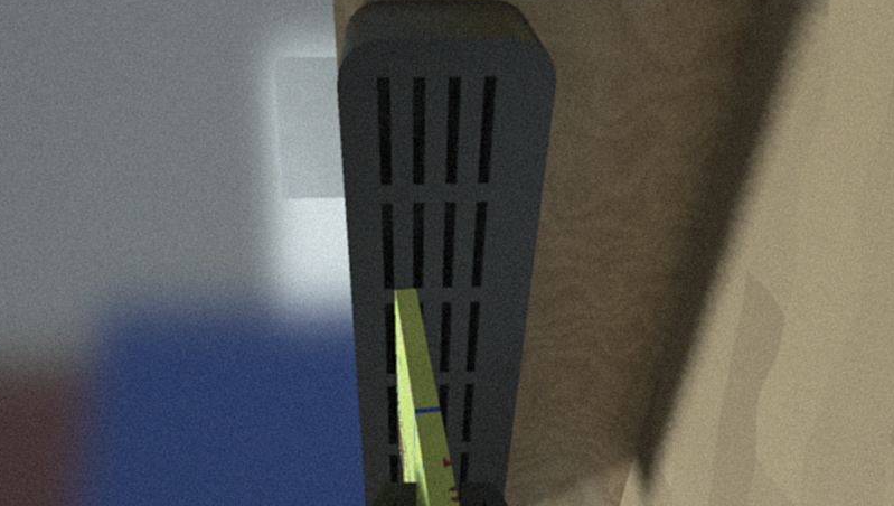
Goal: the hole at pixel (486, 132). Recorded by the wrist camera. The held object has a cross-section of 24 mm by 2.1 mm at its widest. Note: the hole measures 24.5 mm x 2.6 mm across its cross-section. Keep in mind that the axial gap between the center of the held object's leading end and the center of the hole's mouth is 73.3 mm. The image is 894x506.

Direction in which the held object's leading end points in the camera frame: [-0.13, -0.56, 0.82]

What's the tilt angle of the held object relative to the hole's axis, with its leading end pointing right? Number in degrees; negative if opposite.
-5

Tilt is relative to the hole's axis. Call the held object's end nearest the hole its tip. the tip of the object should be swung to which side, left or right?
right

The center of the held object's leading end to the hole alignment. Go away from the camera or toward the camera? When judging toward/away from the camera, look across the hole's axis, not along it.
Away

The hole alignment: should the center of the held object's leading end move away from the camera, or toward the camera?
Away
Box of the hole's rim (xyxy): [477, 76, 496, 183]
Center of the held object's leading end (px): (406, 372)

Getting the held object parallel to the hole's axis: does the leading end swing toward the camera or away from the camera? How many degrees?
Away, 1°

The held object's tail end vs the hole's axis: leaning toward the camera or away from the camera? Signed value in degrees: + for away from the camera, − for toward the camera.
+1
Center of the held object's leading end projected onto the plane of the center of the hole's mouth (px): (397, 111)
